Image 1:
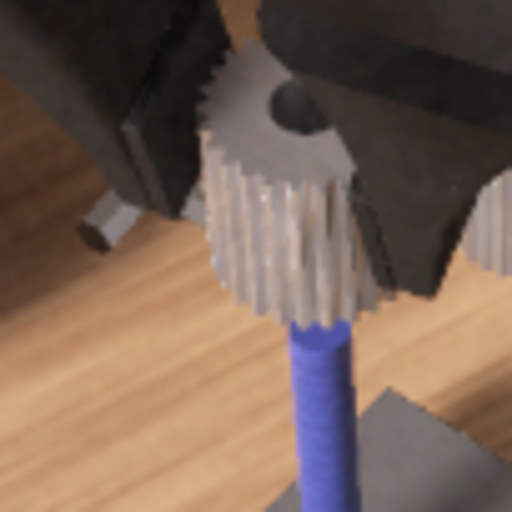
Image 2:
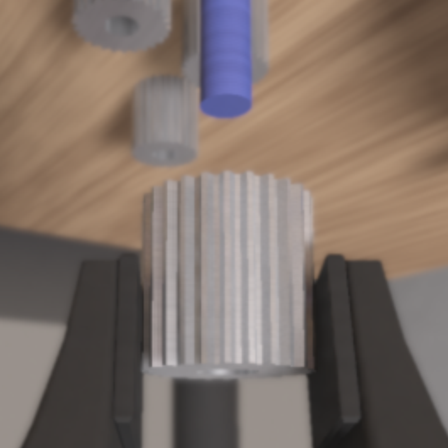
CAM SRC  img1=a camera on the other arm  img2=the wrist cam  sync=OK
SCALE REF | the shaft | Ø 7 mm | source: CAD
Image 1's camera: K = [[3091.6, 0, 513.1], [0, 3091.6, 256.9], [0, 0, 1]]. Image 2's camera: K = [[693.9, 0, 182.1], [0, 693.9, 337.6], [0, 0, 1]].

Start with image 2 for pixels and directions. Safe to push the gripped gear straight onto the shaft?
Yes. It's lined up and straight, so push it straight on.
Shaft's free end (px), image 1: (319, 325)
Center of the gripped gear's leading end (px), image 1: (316, 246)
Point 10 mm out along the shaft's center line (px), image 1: (316, 268)
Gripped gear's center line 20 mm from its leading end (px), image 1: (308, 121)
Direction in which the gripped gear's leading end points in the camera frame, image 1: [-0.01, 0.63, 0.78]
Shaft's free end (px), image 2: (225, 106)
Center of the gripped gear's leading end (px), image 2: (226, 202)
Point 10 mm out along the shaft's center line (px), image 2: (226, 178)
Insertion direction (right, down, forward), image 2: [0.00, -0.99, 0.14]
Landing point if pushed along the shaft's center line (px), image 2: (225, 107)
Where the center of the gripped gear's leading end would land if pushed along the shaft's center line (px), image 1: (320, 324)
